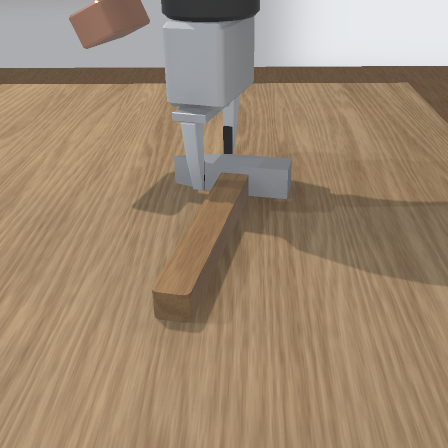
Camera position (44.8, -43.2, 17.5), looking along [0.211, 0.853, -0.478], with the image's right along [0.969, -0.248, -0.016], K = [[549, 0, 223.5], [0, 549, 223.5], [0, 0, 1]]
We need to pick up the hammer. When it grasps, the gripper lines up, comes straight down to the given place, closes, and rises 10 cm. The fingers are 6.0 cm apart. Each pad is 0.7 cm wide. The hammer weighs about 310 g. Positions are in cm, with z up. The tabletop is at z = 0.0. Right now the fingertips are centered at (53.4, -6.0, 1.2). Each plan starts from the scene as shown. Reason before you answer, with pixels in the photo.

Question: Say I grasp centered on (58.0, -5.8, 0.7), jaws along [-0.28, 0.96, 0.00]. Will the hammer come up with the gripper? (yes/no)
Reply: Open fingertips: (250, 157) and (295, 182)
Their height above the table: 0.7 cm
Way in: clear.
The fingers overlap it by 1.5 cm from their tips.
They meet a corner or a slope.
That's too steep for friction to hold.
Answer: no

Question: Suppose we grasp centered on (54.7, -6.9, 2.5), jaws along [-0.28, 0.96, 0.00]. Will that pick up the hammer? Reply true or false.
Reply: Open fingertips: (214, 145) and (258, 171)
Their height above the table: 2.5 cm
Way in: clear.
Between the pads: nothing. They close 0.3 cm short of it.
Answer: false

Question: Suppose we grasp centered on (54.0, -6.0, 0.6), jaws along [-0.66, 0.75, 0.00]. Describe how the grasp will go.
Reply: Open fingertips: (191, 169) and (256, 186)
Their height above the table: 0.6 cm
Way in: a finger hits the hammer at (260, 165).
Answer: A finger hits the hammer on the way in.

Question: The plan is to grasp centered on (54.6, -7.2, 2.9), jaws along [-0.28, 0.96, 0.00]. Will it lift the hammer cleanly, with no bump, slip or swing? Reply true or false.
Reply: Open fingertips: (213, 142) and (256, 168)
Their height above the table: 2.9 cm
Way in: clear.
Between the pads: nothing. They close 0.6 cm short of it.
Answer: false
